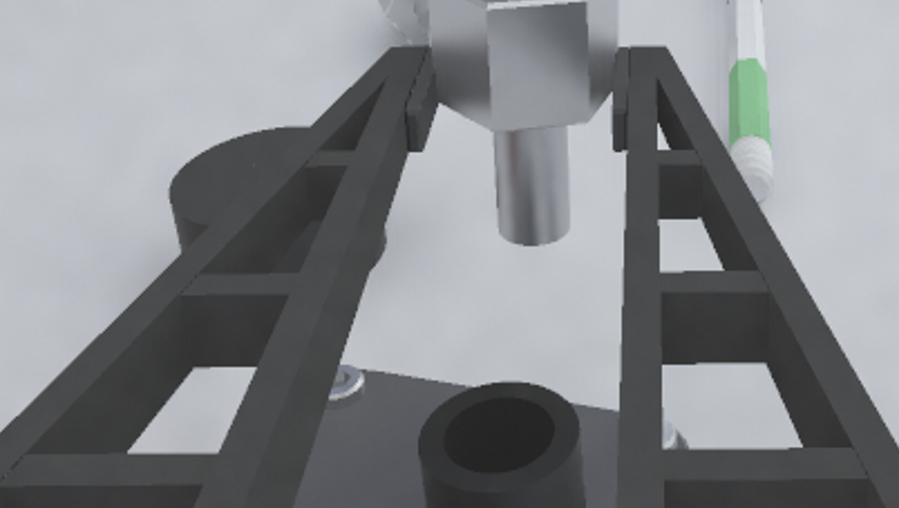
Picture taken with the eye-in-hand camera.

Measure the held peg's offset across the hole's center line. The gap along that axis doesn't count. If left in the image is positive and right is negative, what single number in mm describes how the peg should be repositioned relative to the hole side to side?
+6 mm

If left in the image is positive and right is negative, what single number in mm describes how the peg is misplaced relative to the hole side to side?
-6 mm

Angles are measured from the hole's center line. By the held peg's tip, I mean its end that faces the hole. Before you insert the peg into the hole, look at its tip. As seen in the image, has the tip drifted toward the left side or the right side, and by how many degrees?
The left side, 2.4 degrees

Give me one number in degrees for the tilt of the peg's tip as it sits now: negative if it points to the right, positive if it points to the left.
+2.4°

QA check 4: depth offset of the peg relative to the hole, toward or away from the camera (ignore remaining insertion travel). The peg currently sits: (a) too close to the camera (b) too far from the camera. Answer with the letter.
b

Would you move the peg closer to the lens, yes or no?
Yes

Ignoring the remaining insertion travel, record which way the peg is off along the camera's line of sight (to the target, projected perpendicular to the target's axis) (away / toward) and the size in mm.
Away, 27 mm
